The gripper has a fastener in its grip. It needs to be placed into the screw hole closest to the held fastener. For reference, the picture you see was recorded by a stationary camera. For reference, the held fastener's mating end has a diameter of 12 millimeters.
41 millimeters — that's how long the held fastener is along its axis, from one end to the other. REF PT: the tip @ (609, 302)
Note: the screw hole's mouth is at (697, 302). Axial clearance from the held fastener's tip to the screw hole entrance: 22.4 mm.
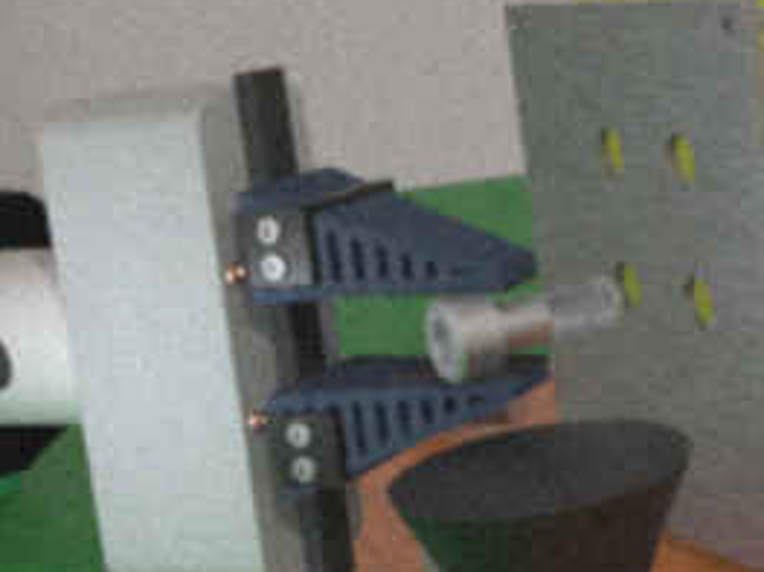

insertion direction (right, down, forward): [0.81, -0.17, 0.56]
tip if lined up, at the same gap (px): (613, 324)
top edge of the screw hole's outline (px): (690, 276)
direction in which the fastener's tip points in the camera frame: [0.81, -0.16, 0.56]
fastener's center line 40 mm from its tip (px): (446, 341)
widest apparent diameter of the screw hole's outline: 54 px
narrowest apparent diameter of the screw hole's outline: 27 px
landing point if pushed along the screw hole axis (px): (693, 281)
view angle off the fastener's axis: 63 degrees
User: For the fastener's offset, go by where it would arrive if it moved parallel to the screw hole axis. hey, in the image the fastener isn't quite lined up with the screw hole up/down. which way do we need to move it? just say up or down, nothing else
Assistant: down
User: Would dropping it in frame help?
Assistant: Yes
